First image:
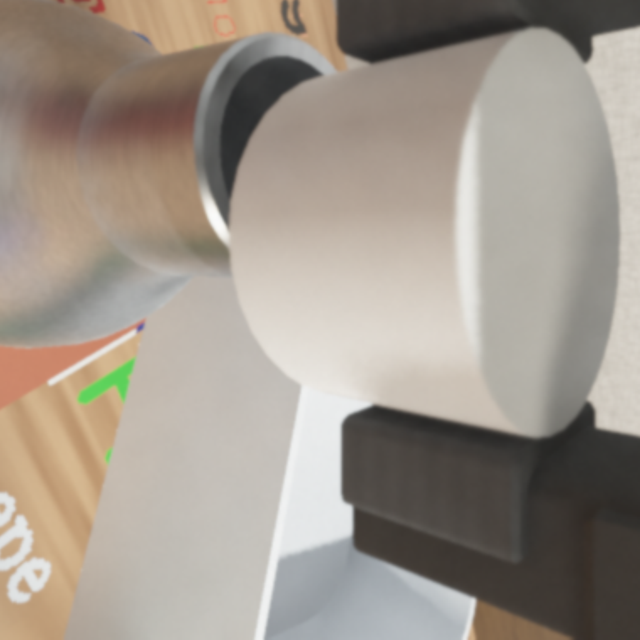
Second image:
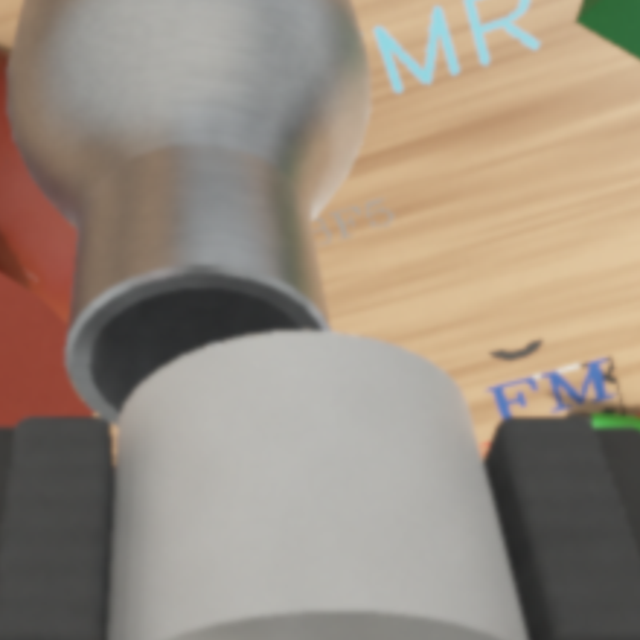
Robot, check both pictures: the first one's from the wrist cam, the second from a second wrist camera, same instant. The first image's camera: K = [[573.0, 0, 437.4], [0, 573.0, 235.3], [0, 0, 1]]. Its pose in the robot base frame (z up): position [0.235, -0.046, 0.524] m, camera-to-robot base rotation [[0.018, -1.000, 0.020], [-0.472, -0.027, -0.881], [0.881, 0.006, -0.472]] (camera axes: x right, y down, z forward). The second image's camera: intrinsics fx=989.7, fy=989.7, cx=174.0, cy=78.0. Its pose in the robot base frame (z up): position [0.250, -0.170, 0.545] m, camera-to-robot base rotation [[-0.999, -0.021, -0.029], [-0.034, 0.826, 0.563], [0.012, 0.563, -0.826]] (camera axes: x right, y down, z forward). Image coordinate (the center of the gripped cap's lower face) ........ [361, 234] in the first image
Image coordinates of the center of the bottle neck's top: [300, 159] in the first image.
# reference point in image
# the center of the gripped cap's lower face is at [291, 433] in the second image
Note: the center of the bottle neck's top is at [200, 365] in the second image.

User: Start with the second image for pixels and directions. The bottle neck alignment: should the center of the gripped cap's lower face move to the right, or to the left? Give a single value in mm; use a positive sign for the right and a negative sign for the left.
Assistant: -8

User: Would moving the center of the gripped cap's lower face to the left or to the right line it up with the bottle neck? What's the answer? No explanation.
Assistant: left

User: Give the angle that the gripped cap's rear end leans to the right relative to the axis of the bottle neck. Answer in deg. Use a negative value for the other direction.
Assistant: -1.3

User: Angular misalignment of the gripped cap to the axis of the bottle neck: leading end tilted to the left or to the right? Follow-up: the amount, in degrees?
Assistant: 1.3° right

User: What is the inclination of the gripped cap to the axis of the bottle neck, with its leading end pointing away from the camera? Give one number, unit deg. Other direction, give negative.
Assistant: -5.9

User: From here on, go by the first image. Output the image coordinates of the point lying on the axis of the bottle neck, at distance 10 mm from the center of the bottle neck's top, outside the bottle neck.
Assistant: [378, 153]

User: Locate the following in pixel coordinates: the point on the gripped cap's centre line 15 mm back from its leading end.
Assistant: [492, 233]

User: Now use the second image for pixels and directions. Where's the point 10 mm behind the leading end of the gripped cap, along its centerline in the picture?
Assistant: [302, 545]

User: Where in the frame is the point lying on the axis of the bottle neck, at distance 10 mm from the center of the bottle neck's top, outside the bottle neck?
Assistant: [203, 456]

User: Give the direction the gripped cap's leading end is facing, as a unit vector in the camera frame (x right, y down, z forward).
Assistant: [0.00, -0.65, 0.76]

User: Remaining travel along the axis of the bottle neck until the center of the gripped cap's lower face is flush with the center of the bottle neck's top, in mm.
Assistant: 8 mm

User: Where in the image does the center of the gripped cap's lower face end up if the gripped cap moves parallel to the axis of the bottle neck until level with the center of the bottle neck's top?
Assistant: [282, 363]

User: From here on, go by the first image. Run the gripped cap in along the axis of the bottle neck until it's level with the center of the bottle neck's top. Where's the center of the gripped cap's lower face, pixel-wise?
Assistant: [301, 233]

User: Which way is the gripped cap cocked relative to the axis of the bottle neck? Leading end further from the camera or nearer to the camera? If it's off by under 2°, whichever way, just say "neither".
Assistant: further

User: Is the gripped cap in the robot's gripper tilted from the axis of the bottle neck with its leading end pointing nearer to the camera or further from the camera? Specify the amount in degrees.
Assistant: 5.9° further
